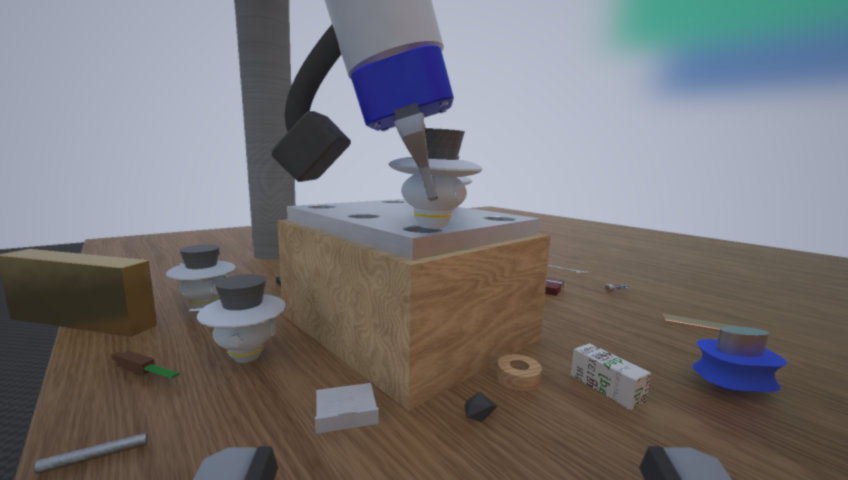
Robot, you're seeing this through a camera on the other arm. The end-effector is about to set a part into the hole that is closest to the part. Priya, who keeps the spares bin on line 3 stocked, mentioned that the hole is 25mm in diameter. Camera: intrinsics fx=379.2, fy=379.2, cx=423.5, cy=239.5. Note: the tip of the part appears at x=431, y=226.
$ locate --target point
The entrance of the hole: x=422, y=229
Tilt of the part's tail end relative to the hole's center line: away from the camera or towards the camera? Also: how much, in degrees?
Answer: towards, 1°

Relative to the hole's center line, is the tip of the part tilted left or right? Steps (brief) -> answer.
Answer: Tip at x=431, y=226
50 mm back along its center line: x=436, y=145
If it were straight, that would be at x=434, y=145
The difference has a component of 2.3 px right
At about 1.63 px/mm, that's 2.3 / 1.63 = 1.4 mm
Its tail end leans asin(1.4 / 50) = 2° that way, so its tip points left
Final answer: left

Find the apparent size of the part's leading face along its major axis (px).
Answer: 25 px

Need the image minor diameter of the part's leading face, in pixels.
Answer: 5 px

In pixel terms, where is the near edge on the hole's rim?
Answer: x=422, y=232

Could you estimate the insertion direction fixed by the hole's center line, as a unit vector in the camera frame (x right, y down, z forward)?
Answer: [-0.03, 0.98, 0.21]

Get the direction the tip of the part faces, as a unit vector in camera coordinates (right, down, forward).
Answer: [-0.05, 0.97, 0.23]

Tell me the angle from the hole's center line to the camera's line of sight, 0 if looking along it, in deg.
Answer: 80°

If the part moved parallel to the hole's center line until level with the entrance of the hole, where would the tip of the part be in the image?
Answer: x=431, y=229

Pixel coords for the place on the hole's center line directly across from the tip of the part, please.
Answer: x=422, y=225
